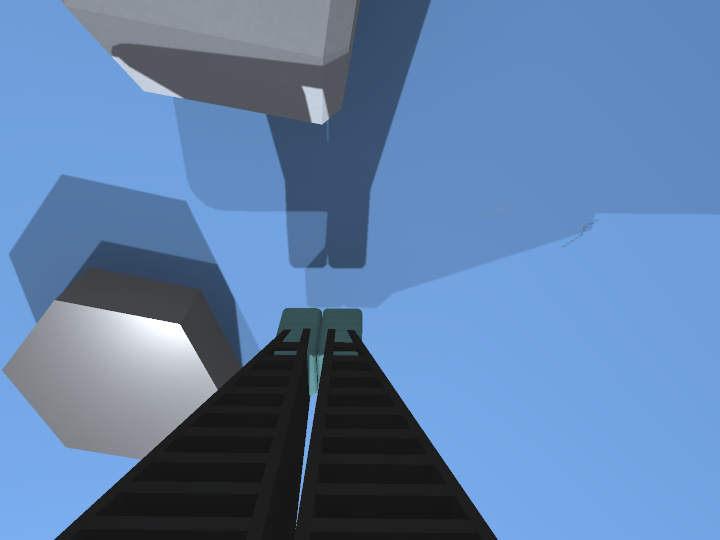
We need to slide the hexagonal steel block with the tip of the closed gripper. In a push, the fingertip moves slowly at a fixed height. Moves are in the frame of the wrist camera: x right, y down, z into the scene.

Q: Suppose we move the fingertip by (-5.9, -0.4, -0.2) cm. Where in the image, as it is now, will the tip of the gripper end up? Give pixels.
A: (87, 311)

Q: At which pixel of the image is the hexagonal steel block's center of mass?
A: (131, 370)

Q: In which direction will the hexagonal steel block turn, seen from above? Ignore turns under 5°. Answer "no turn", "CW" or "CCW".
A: CCW

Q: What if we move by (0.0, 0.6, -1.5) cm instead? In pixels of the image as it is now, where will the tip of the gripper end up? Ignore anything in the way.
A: (318, 365)
